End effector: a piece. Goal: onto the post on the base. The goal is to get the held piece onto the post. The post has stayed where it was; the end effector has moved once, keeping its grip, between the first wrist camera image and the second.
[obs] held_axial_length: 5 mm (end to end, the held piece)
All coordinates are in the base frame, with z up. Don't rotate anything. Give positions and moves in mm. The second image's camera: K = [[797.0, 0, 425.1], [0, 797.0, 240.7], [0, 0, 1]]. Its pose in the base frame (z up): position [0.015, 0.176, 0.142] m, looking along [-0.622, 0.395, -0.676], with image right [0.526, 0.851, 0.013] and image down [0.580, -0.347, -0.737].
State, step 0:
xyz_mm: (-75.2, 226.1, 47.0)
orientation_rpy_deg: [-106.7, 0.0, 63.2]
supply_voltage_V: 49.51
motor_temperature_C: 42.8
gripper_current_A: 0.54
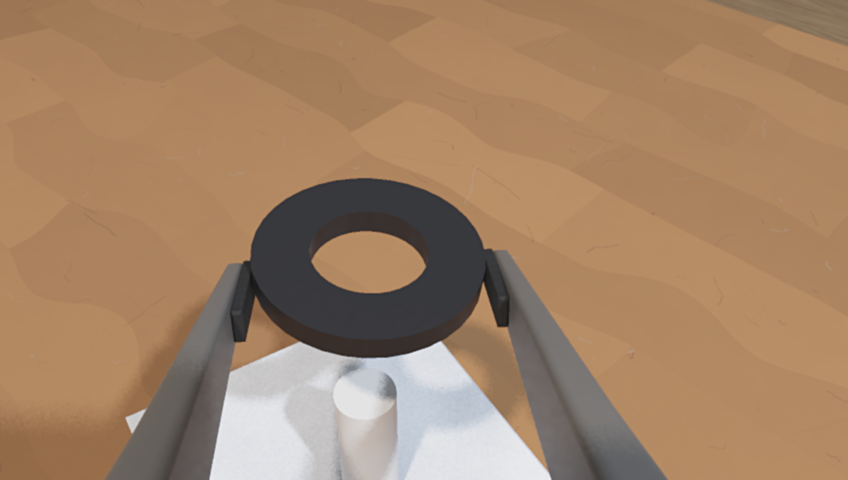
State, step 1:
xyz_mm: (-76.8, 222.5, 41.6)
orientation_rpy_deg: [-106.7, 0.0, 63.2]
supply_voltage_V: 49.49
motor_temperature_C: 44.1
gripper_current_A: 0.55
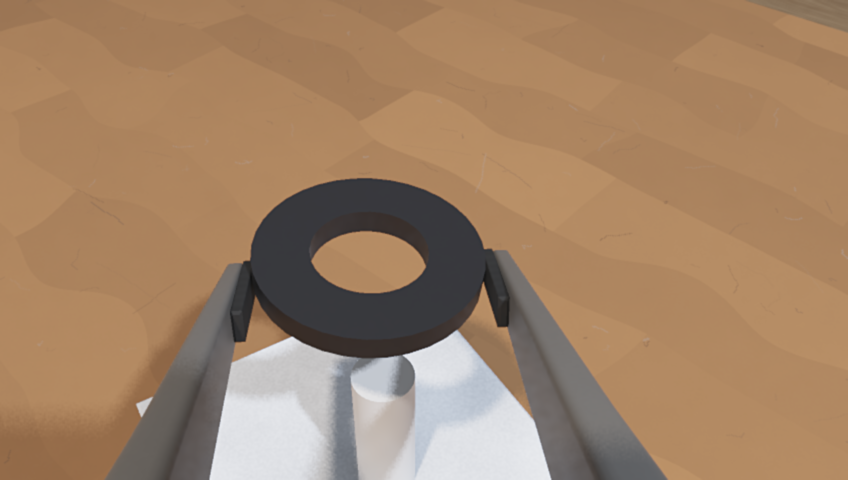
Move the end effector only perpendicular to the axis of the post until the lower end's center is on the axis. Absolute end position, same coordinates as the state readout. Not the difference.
(-76.6, 224.5, 41.6)
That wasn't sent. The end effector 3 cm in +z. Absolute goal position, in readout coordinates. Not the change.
(-76.8, 222.5, 71.6)
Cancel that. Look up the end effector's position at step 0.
(-75.2, 226.1, 47.0)
